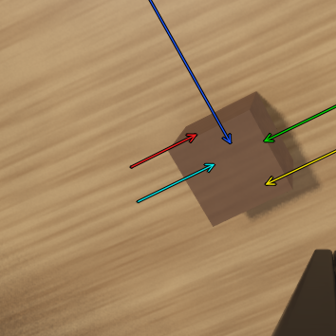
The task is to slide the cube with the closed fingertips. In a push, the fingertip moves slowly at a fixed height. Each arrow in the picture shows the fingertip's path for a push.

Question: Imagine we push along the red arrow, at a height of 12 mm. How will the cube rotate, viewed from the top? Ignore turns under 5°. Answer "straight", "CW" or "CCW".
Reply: CW
